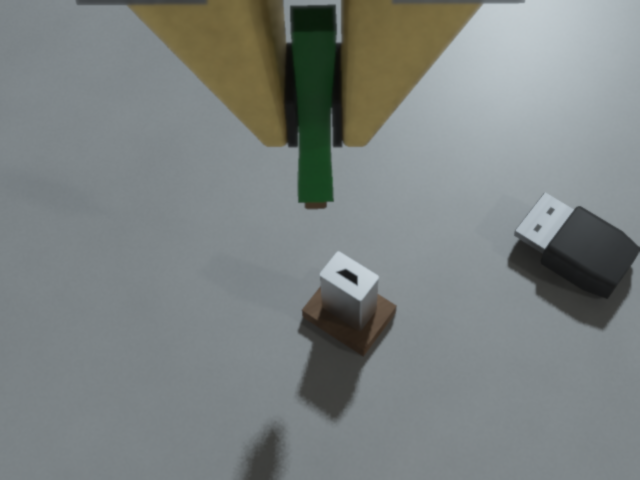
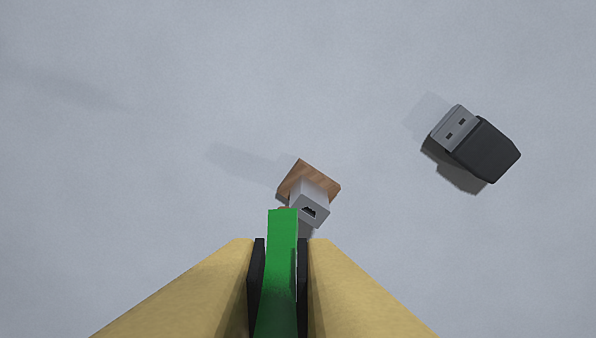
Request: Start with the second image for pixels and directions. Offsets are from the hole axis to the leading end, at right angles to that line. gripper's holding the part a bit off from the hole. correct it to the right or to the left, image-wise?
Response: to the right
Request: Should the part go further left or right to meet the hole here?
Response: right
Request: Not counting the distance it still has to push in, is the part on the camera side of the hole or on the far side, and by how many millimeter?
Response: On the camera side, 8.5 mm.
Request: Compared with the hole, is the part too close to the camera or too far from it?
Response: Too close
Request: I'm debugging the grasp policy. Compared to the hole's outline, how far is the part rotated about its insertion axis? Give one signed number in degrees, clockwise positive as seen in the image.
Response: -38°
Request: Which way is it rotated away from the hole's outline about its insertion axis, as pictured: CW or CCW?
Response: CCW
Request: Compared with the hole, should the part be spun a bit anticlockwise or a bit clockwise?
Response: clockwise
